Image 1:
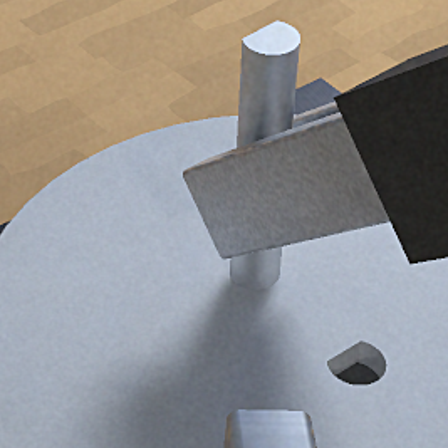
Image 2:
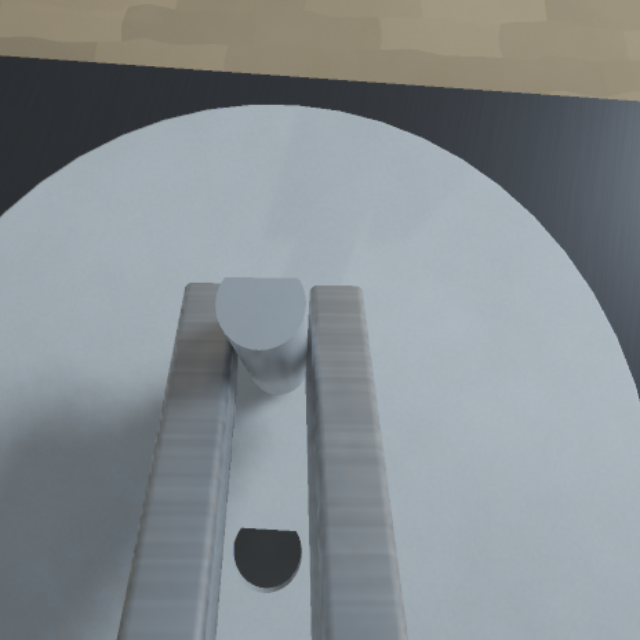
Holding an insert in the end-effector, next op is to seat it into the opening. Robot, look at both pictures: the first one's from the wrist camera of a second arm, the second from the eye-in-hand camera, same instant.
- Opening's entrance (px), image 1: (356, 362)
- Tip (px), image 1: (254, 271)
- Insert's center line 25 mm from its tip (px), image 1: (260, 193)
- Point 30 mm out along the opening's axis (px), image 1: (374, 265)
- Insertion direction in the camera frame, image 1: [-0.05, 0.78, 0.62]
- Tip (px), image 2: (278, 364)
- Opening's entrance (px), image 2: (267, 553)
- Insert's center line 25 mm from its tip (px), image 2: (273, 347)
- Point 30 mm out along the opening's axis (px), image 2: (264, 570)
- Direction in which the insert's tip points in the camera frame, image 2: [-0.01, 0.39, 0.92]
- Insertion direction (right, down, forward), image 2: [-0.05, 0.38, 0.92]
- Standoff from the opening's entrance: 0.3 mm
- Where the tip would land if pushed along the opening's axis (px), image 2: (278, 364)
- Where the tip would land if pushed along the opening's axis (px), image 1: (254, 272)
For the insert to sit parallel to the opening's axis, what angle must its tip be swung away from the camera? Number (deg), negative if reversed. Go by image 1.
-1
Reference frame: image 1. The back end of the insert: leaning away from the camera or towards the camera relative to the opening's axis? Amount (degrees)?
1° towards
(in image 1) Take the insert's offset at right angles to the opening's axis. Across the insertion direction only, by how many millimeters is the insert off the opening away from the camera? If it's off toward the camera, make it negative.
+22.9 mm
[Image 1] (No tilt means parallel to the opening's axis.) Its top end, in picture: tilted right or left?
left
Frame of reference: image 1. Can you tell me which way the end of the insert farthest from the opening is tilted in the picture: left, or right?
Left
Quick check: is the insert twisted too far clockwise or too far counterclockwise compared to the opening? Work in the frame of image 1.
counterclockwise
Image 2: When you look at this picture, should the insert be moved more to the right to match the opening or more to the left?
left
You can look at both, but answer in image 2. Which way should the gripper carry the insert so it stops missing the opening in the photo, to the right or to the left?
It should carry it to the left.
